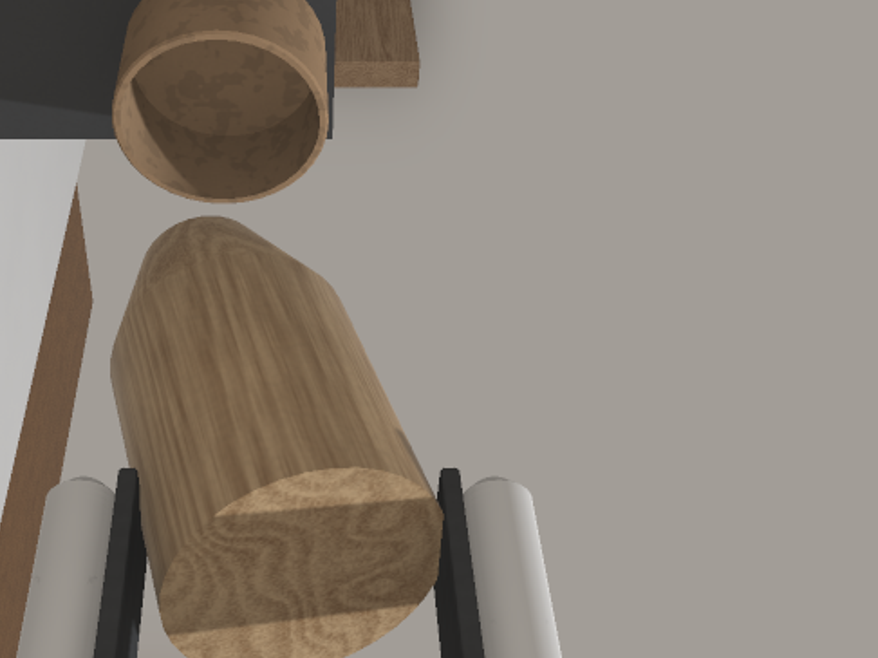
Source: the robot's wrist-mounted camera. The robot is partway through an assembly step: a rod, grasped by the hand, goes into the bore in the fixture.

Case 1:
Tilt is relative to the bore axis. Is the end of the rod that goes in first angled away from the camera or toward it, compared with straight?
away
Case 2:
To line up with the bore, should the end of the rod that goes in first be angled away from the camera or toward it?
toward
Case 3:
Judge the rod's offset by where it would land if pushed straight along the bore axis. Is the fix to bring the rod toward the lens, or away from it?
Toward the lens, 3.7 mm.
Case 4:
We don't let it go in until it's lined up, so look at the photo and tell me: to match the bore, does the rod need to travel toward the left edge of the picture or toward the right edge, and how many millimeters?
Toward the right edge, 1.0 mm
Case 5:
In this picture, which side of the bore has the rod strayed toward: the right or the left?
It has strayed toward the left.
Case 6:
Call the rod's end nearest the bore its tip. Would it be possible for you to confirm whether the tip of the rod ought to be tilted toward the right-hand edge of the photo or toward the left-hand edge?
It ought to be tilted toward the right-hand edge.
